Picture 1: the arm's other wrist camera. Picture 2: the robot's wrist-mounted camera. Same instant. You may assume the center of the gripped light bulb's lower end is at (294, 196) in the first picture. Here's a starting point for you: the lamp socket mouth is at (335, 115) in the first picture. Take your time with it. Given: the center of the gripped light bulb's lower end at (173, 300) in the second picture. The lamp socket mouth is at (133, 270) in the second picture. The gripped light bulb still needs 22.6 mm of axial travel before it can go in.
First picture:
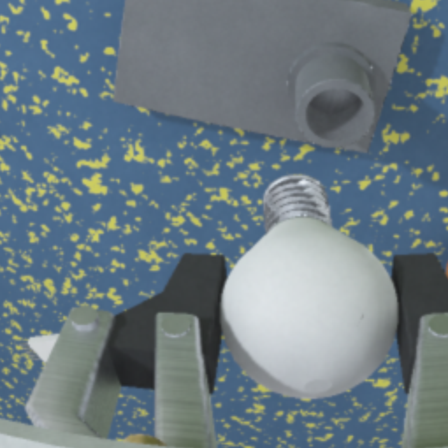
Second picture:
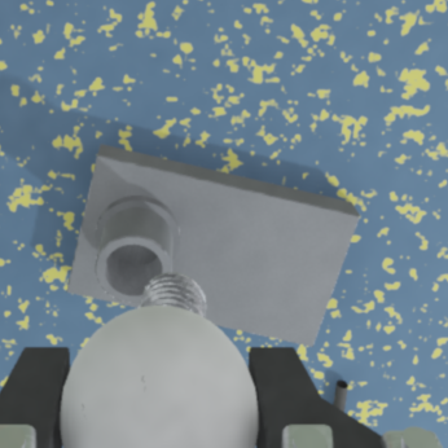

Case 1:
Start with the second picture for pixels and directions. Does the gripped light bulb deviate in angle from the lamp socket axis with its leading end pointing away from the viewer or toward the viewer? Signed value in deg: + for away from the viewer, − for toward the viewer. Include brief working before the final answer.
If it were straight, the gripped light bulb would be seen about 35° from end-on
It's seen about 31° from end-on
Its back end leans 35 - 31 = 4° toward the viewer, so its leading end points away from the viewer
Answer: 4
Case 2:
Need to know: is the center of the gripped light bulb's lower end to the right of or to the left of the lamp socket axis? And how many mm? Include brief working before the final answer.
Leading end at (173, 300), lamp socket at (133, 270)
Gap along the axis ≈ 22.6 mm
Pushed straight in, it lands at (174, 244)
Its miss has a component of 38.7 px to the right
Scale that way ≈ 3.99 px/mm
Offset = 38.7 / 3.99 = 9.7 mm
Answer: 9.7 mm right
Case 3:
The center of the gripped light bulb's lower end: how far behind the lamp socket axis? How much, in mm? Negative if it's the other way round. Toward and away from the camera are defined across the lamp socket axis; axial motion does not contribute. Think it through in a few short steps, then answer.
The second picture: leading end at (173, 300), lamp socket at (133, 270)
The first picture: leading end at (294, 196), lamp socket at (335, 115)
Let g be the gap along the axis, d the offset away from the second picture's camera, and s the offset to the right in the second picture
s ≈ 9.7 mm
In the second picture it looks 5.1 mm out along the axis: 0.55 g + 0.84 d - 0.05 s = 5.1
In the first picture it looks 16.6 mm out along the axis: 0.5 g - 0.85 d - 0.17 s = 16.6
Solving: g = 22.6 mm, d = -8.2 mm
Answer: -8.2
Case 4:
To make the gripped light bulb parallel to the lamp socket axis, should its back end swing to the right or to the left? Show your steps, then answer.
Leading end at (173, 300)
30 mm back along its center line: (160, 400)
If it were straight, that would be at (172, 413)
The difference has a component of 13.4 px to the left
At about 6.1 px/mm, that's 13.4 / 6.1 = 2.2 mm
Its back end leans asin(2.2 / 30) = 4° that way, so its leading end points to the right
Answer: right
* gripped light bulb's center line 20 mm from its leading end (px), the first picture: (303, 264)
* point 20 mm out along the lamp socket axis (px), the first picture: (341, 160)
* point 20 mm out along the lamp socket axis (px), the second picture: (127, 322)
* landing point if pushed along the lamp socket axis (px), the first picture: (294, 142)
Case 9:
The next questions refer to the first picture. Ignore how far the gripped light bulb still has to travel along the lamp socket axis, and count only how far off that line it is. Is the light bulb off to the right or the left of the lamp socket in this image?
The left
